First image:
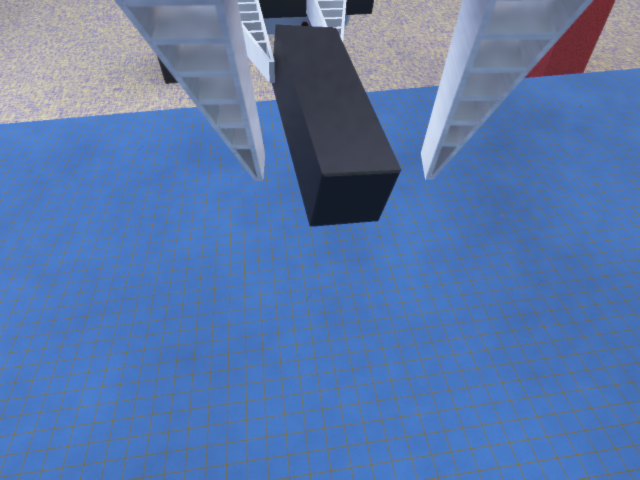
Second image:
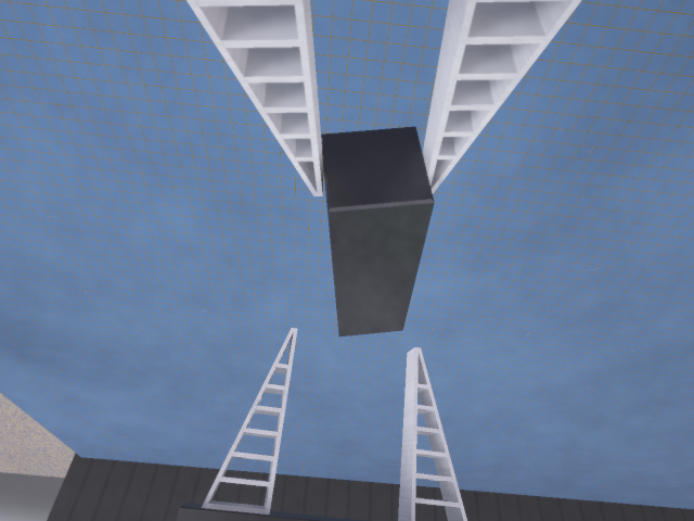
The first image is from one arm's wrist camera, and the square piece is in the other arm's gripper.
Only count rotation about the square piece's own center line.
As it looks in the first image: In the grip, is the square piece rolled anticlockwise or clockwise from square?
Clockwise
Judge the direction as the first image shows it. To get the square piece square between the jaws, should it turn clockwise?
No
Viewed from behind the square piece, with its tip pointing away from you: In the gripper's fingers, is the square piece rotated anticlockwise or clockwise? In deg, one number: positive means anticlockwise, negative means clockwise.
5.4
